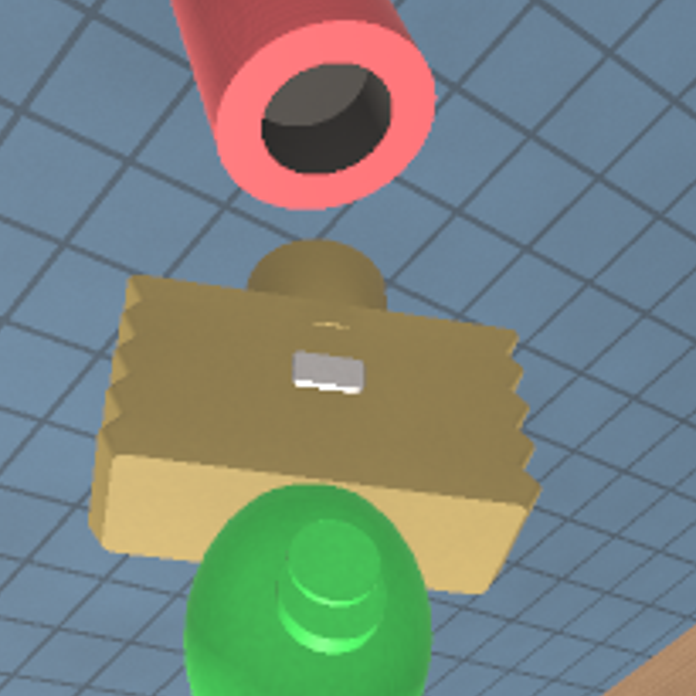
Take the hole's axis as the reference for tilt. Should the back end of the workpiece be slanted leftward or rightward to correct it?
It should be slanted rightward.
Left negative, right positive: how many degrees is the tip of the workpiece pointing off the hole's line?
14°
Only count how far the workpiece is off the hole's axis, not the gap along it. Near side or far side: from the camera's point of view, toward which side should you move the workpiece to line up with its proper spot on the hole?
Near side
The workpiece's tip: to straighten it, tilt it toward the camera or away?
Toward, by 5°.
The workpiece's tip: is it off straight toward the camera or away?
Away, by 5°.
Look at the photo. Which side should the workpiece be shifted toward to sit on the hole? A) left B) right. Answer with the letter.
B
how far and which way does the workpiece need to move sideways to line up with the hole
9.0 mm right
